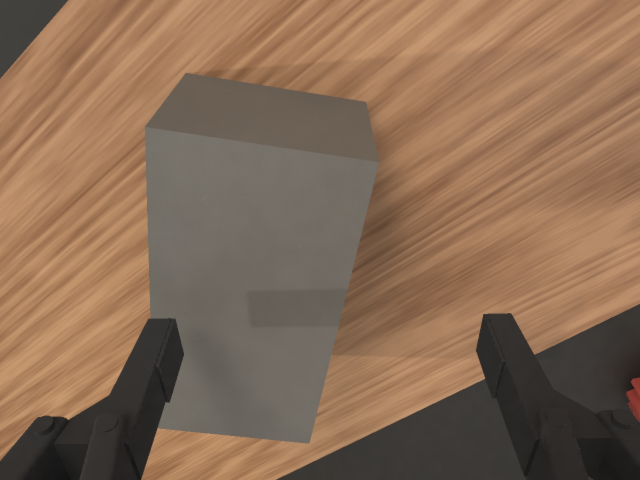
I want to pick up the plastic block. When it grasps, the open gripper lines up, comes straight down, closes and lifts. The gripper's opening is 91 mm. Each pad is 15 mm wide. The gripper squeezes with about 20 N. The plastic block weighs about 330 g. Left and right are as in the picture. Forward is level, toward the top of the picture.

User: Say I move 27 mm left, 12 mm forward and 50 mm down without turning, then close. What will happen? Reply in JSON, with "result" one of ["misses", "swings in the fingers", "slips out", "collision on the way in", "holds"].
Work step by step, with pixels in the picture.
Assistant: Open fingertips: (133, 217) and (378, 213)
Their height above the table: 10 mm
Way in: clear.
The fingers overlap it by 38 mm from their tips.
Width at the pads: 64 mm
Once gripped, the pads press on it about 10° from head-on.
Weight: about 330 g
Center of mass: (253, 275), 17 mm horizontally from the middle of where it's gripped
The pads can hold that.
Answer: {"result": "holds"}
